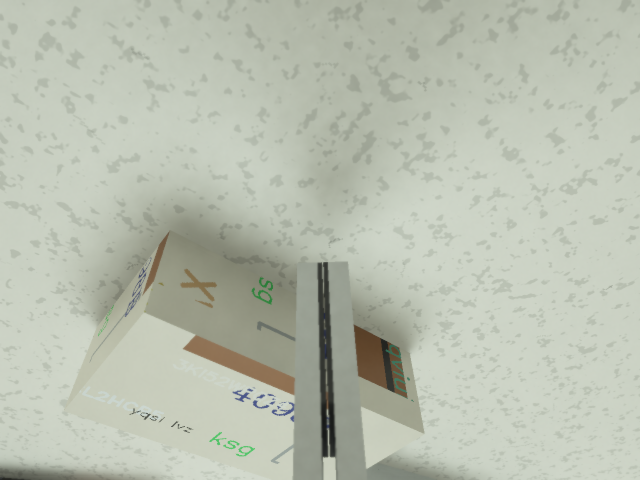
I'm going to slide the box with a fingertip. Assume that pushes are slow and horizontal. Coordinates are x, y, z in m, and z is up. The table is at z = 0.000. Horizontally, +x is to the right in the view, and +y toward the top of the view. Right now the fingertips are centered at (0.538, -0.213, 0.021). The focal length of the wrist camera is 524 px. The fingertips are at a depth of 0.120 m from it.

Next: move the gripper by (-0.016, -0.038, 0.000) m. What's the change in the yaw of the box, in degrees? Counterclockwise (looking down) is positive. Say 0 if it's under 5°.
0

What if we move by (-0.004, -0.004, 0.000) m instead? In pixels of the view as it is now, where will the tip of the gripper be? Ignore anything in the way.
(308, 303)
